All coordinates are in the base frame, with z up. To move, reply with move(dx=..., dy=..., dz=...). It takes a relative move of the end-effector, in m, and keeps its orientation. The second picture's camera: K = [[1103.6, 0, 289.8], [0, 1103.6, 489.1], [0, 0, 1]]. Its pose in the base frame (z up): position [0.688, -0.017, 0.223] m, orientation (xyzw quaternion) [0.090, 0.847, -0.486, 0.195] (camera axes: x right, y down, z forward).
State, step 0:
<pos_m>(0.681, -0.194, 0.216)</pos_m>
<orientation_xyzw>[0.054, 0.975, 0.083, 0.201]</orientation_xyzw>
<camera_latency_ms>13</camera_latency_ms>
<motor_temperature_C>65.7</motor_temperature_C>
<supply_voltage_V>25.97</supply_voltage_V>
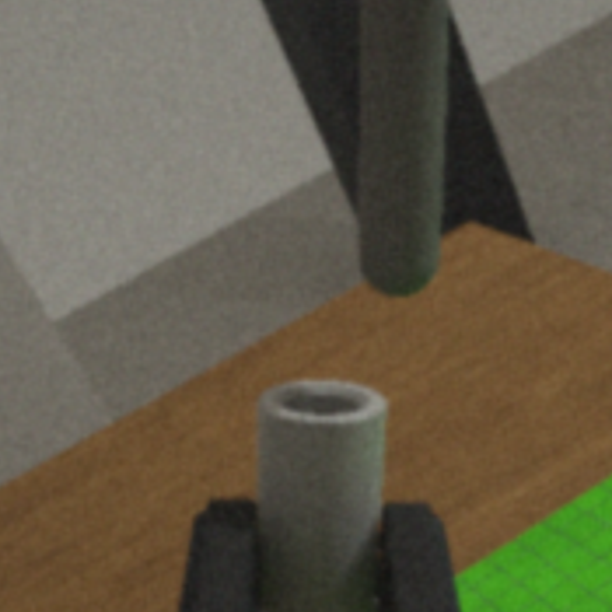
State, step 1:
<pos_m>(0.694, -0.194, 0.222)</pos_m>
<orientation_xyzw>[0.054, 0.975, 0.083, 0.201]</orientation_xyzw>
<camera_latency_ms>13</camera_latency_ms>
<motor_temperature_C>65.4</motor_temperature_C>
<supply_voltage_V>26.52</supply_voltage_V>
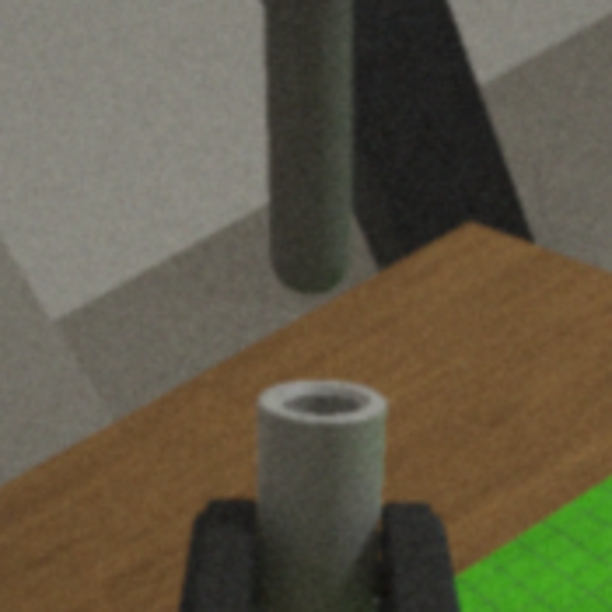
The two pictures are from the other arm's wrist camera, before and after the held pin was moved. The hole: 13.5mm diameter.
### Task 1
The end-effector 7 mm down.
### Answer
move(dx=0.000, dy=0.000, dz=-0.007)
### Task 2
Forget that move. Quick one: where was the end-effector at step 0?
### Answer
(0.681, -0.194, 0.216)
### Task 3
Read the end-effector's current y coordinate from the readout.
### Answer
-0.194
